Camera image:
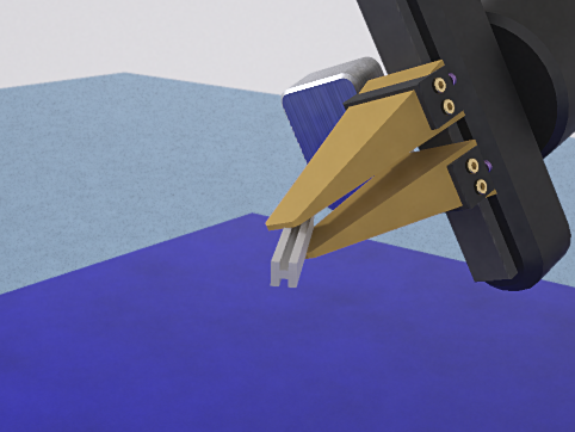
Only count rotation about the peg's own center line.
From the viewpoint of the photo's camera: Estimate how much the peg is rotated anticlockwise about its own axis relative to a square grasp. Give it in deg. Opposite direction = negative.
-26
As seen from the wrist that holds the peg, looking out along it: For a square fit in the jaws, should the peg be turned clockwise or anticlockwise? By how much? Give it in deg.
26° clockwise
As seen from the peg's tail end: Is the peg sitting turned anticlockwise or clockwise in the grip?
Anticlockwise
